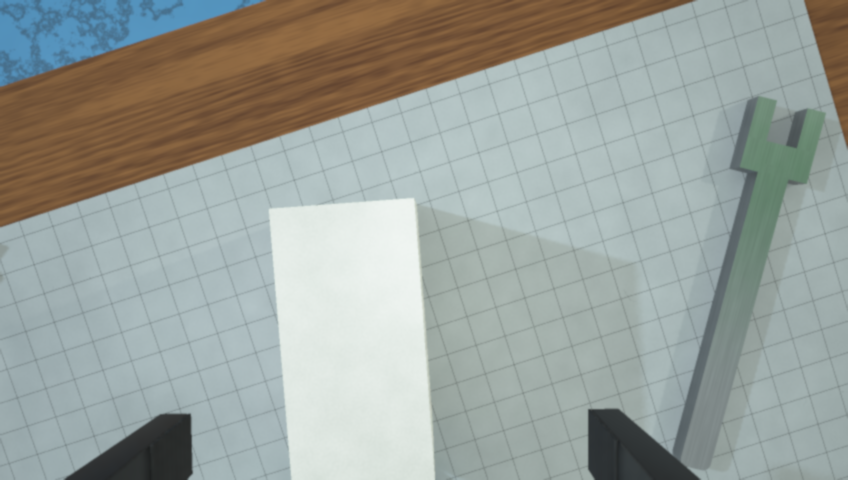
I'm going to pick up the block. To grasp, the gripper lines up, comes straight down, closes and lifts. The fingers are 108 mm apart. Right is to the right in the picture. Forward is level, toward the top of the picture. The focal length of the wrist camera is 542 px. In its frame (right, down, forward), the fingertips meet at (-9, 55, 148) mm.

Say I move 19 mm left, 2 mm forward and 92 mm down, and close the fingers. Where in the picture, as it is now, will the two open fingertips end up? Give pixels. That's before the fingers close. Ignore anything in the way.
(238, 353) and (481, 350)

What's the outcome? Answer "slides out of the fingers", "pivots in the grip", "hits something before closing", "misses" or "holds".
holds

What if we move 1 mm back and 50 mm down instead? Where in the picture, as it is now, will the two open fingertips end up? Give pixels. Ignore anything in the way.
(250, 391) and (546, 388)

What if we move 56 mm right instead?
(398, 443) and (793, 439)
